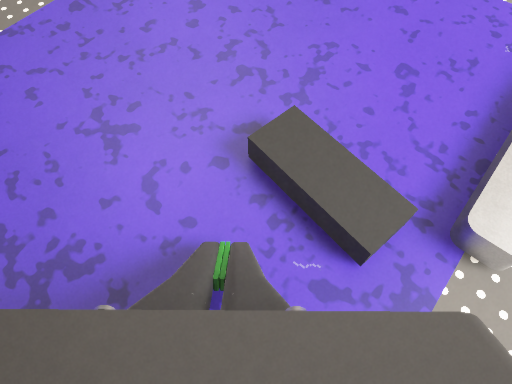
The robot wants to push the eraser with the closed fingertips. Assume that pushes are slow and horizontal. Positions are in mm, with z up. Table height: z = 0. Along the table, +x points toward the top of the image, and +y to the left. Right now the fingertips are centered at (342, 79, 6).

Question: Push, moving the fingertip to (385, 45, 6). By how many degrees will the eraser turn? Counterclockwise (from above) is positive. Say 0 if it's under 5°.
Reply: -37

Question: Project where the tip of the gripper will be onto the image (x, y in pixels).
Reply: (320, 138)

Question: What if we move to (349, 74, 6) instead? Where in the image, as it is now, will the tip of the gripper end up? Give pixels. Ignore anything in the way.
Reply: (241, 227)
